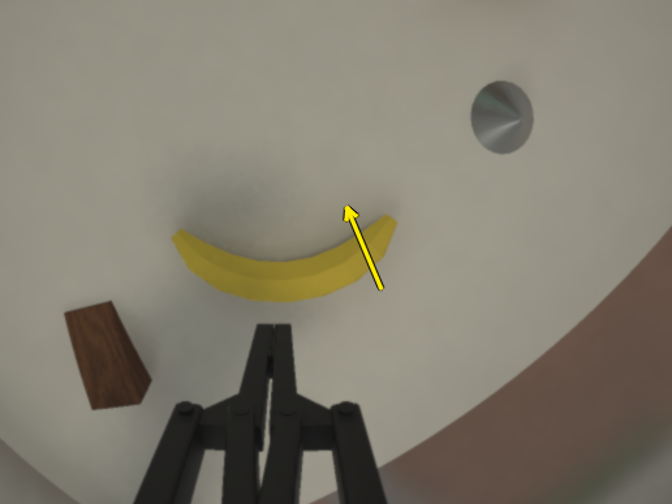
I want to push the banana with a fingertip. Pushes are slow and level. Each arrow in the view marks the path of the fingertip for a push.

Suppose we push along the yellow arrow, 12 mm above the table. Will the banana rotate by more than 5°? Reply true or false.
true

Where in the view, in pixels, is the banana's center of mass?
[285, 270]

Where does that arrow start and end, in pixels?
From [381, 288] to [347, 208]
